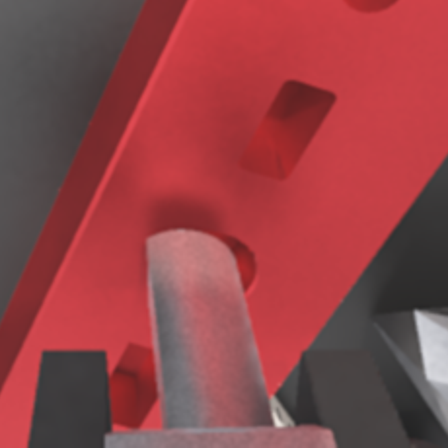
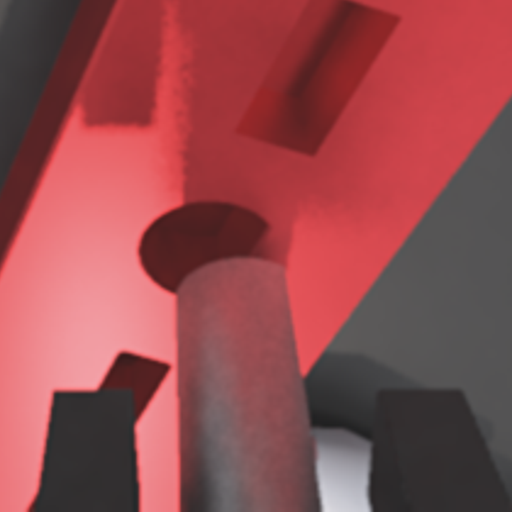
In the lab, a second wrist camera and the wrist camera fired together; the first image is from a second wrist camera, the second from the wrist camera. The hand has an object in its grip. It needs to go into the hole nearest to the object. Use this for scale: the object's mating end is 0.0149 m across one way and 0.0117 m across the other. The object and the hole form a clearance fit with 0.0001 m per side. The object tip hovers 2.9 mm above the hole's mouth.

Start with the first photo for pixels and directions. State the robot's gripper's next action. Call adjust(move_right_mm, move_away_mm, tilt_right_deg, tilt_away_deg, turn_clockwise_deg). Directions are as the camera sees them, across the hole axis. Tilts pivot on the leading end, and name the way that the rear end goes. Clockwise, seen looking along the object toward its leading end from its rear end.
adjust(3.0, 4.5, -1, -1, 23)
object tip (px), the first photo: (179, 268)
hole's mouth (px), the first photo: (202, 273)
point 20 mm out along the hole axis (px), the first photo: (227, 422)
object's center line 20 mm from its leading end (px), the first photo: (204, 425)
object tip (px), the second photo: (243, 303)
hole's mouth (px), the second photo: (209, 253)
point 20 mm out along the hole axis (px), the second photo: (225, 443)
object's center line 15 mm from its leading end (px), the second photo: (258, 446)
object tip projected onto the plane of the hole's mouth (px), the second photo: (240, 279)
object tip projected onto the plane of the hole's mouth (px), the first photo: (177, 251)
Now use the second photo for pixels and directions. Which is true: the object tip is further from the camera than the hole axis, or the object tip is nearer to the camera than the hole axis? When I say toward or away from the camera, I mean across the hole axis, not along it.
further
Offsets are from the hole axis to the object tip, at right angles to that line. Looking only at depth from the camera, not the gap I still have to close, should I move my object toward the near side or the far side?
Toward the near side.
